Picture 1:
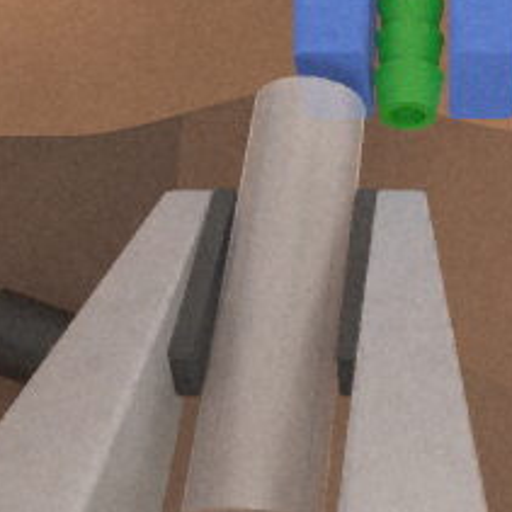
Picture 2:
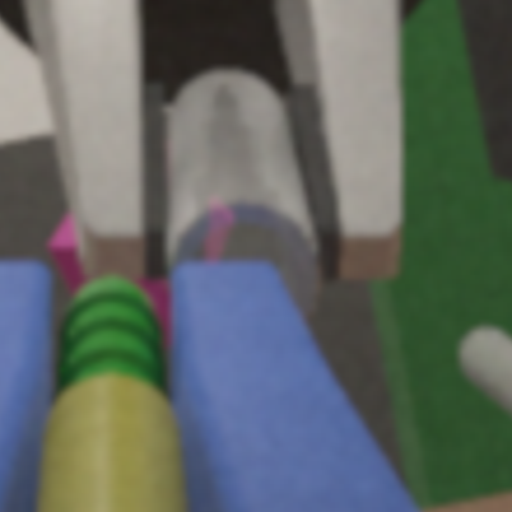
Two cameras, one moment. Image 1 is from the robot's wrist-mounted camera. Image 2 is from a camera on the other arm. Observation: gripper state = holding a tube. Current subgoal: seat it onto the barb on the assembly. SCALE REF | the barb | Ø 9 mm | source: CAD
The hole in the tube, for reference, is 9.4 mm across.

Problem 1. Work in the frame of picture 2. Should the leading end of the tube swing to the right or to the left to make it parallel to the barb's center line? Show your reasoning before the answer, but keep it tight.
Leading end at (244, 275)
30 mm back along its center line: (232, 170)
If it were straight, that would be at (222, 170)
The difference has a component of 10.4 px to the right
At about 9.69 px/mm, that's 10.4 / 9.69 = 1.1 mm
Its tail end leans asin(1.1 / 30) = 2° that way, so its leading end points to the left
Answer: Right
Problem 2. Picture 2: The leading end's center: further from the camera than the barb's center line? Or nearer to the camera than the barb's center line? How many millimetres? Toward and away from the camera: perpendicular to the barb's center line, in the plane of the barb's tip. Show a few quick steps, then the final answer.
Picture 2: leading end at (244, 275), barb at (111, 318)
Picture 1: leading end at (310, 104), barb at (407, 116)
Let g be the gap along the axis, d the offset away from picture 2's camera, and s the offset to the right in picture 2
s ≈ 11.8 mm
In picture 2 it looks 3.4 mm out along the axis: 0.36 g - 0.93 d + 0.09 s = 3.4
In picture 1 it looks -1.1 mm out along the axis: 0.87 g + 0.5 d - 0.03 s = -1.1
Solving: g = 0.5 mm, d = -2.3 mm
Answer: 2.3 mm nearer
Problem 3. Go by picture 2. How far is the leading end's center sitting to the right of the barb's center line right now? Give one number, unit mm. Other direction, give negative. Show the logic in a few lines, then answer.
Leading end at (244, 275), barb at (111, 318)
Gap along the axis ≈ 0.4 mm
Pushed straight on, it lands at (244, 277)
Its miss has a component of 136.8 px to the right
Scale that way ≈ 11.6 px/mm
Offset = 136.8 / 11.6 = 11.8 mm
Answer: 11.8
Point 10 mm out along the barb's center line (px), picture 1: (405, 191)
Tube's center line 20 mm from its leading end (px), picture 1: (288, 264)
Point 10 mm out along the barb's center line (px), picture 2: (111, 275)
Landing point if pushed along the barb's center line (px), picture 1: (311, 101)
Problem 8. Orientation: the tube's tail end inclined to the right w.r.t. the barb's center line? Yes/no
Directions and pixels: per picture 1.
No
